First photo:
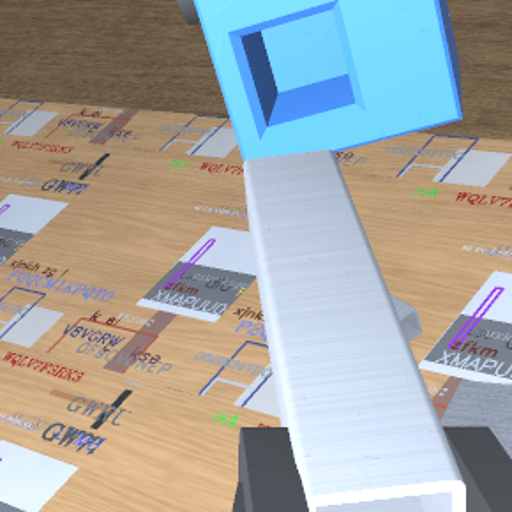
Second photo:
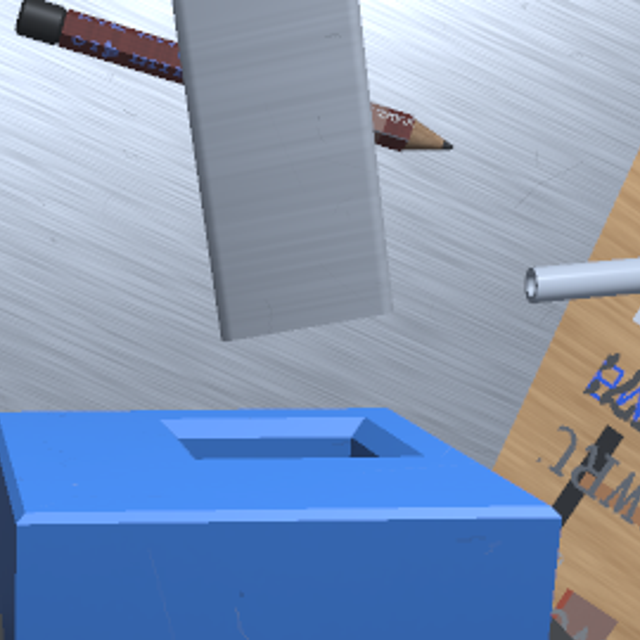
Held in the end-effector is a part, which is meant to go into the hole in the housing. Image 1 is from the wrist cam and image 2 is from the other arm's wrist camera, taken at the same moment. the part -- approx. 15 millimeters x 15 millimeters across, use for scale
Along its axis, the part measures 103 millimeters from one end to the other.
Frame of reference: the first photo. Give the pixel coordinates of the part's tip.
(291, 199)
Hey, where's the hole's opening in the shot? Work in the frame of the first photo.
(297, 73)
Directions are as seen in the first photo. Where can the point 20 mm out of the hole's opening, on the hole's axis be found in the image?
(285, 113)
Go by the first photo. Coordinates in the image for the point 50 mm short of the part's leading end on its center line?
(325, 323)
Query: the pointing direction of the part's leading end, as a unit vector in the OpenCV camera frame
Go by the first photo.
[-0.03, -0.54, 0.84]
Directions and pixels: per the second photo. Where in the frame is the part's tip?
(304, 314)
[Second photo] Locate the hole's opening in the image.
(284, 436)
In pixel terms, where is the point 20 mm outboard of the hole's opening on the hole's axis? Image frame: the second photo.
(298, 185)
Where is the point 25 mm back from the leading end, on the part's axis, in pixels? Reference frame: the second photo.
(267, 26)
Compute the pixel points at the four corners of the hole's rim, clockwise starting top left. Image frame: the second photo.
(178, 421), (352, 419), (401, 453), (208, 455)
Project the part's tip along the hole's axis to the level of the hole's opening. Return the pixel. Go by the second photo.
(299, 402)
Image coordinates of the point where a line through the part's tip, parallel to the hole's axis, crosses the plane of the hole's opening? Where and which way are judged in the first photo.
(296, 181)
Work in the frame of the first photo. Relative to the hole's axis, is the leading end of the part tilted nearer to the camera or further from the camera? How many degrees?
Further, 6 degrees
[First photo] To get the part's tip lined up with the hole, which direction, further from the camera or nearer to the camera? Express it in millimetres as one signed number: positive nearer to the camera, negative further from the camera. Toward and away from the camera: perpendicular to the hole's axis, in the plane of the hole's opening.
17.6
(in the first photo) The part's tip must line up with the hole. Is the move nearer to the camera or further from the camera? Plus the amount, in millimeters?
Nearer, 17.6 mm
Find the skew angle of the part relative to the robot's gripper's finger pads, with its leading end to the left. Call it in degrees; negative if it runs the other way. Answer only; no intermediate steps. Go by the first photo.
0
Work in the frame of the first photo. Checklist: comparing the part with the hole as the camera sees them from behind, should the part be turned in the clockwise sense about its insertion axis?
No
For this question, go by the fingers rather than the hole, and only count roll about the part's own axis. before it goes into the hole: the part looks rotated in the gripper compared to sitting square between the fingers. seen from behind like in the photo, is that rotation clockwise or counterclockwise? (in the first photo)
counterclockwise
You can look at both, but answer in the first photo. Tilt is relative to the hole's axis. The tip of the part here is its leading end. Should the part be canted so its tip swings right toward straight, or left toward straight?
Right
